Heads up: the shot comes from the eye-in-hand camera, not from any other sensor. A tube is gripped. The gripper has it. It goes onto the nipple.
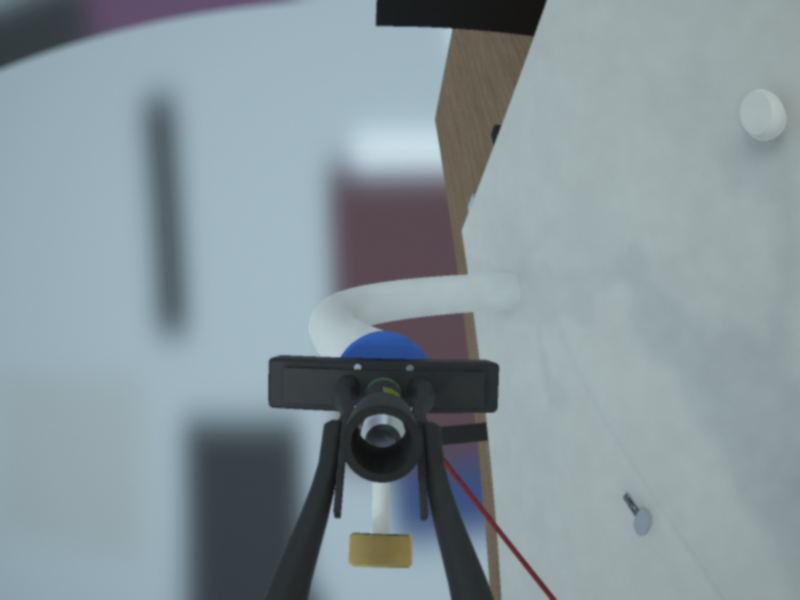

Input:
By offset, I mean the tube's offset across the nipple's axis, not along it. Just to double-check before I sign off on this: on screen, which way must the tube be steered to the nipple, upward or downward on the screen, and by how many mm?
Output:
Downward, 7 mm
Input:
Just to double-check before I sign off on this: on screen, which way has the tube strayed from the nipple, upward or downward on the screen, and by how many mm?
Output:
Upward, 7 mm
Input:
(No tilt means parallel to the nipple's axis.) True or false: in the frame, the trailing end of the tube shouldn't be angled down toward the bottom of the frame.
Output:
False
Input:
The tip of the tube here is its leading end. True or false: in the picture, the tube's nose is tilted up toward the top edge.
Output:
False
